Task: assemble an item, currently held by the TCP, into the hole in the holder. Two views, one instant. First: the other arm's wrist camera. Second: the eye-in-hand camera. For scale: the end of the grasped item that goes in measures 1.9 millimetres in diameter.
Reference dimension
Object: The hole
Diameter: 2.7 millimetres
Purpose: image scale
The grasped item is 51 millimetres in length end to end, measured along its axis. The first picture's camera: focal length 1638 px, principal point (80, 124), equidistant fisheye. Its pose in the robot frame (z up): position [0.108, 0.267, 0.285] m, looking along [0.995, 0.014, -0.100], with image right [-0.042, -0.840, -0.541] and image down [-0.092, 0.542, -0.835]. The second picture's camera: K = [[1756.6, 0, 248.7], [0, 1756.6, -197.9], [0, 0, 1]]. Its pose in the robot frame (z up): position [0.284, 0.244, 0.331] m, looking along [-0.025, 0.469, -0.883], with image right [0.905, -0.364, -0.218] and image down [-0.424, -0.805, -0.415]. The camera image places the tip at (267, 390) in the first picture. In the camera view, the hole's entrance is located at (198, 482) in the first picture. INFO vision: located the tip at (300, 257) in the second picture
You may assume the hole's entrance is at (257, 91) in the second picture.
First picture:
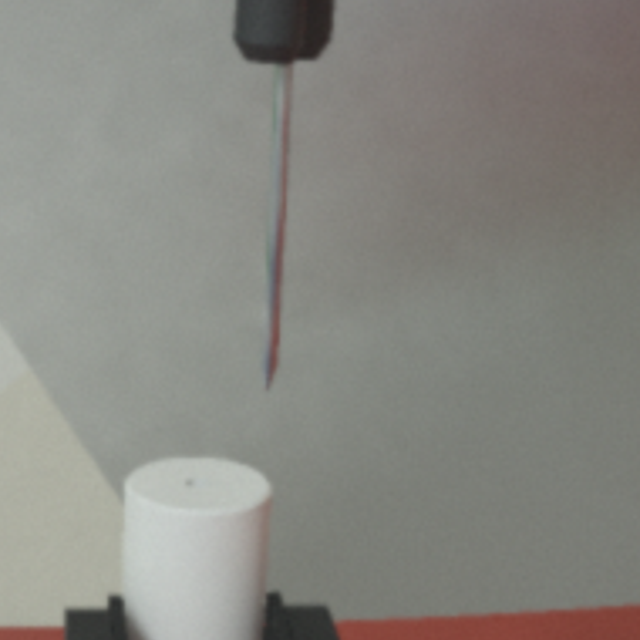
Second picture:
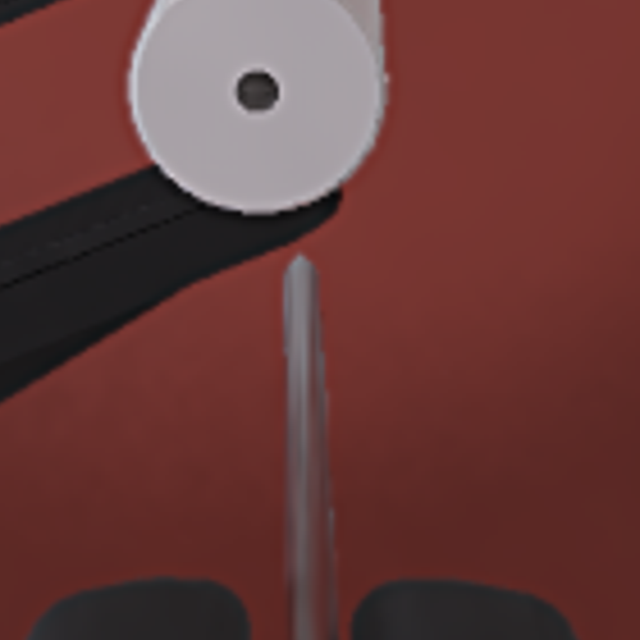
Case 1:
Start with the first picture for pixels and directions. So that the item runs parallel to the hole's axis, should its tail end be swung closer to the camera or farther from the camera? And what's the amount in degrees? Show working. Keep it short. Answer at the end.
Tip at (267, 390)
30 mm back along its center line: (281, 106)
If it were straight, that would be at (279, 107)
The difference has a component of 1.8 px farther from the camera
At about 1.58 px/mm, that's 1.8 / 1.58 = 1.1 mm
Its tail end leans asin(1.1 / 30) = 2° that way, so its tip points closer to the camera
Answer: closer, 2°
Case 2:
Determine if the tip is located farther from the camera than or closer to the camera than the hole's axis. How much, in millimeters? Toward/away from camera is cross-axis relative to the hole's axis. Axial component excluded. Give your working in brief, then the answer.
The first picture: tip at (267, 390), hole at (198, 482)
The second picture: tip at (300, 257), hole at (257, 91)
Let g be the gap along the axis, d the offset away from the first picture's camera, and s the offset to the right in the first picture
s ≈ 6.8 mm
In the first picture it looks 9.9 mm out along the axis: 0.92 g + 0.38 d - 0.01 s = 9.9
In the second picture it looks 3.9 mm across the axis (right is positive): 0.9 d + 0.44 s = 3.9
Solving: g = 10.4 mm, d = 1.0 mm
Answer: farther, 1.0 mm
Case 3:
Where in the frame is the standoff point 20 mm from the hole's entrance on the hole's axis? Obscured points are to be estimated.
(205, 302)
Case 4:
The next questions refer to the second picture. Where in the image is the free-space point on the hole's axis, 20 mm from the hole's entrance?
(236, 210)
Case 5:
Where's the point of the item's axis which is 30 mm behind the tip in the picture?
(310, 559)
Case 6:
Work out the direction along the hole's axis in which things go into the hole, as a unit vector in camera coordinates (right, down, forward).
[0.06, -0.13, 0.99]
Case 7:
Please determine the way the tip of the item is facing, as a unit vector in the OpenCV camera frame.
[0.02, -0.13, 0.99]
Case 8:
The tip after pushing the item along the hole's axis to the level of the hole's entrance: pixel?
(305, 191)
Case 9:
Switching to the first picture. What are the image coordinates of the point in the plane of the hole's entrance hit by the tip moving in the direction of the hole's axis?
(262, 481)
